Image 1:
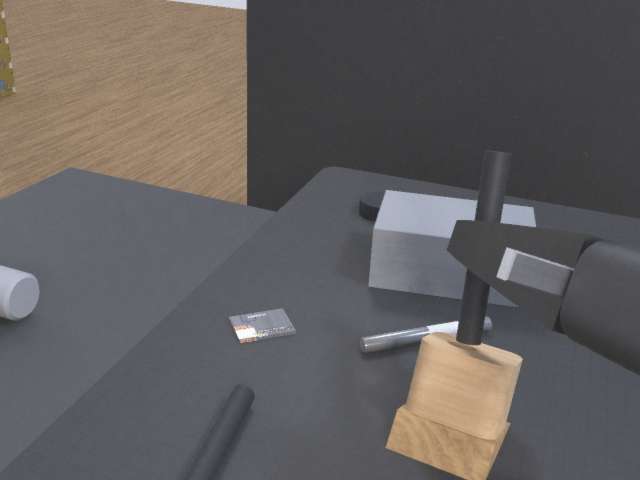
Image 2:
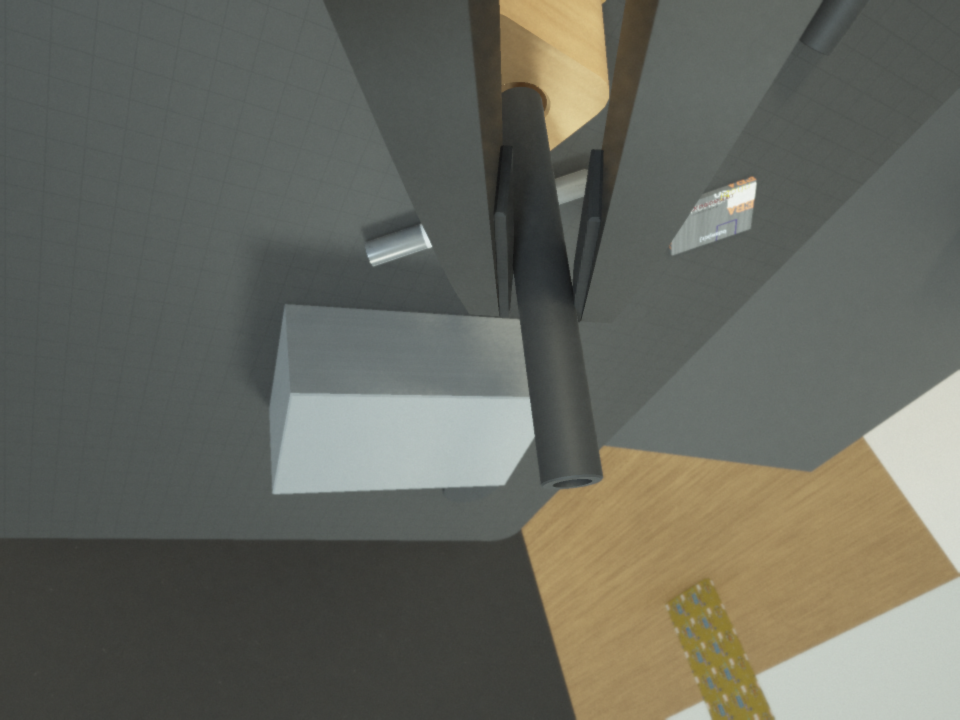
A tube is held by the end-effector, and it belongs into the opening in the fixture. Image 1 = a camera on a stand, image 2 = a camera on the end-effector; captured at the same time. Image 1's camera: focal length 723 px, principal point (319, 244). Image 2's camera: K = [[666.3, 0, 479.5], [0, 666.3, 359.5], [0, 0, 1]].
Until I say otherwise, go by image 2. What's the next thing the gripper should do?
Swing the tube's back end 5° to the left, pivoting on its tip. Move the tube 3.7 mm away from the viewer. Then push it straight in.
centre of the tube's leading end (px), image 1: (468, 341)
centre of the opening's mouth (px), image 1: (463, 345)
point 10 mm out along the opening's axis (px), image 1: (468, 324)
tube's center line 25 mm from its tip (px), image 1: (476, 288)
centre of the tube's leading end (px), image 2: (517, 105)
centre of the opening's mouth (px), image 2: (516, 106)
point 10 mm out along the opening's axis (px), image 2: (517, 141)
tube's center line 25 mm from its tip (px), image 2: (530, 197)
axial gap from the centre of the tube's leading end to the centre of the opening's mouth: 2.9 mm
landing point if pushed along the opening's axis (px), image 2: (517, 95)
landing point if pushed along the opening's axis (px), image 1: (466, 347)
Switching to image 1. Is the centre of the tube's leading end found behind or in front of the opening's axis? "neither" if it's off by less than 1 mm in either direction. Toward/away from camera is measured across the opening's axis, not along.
in front
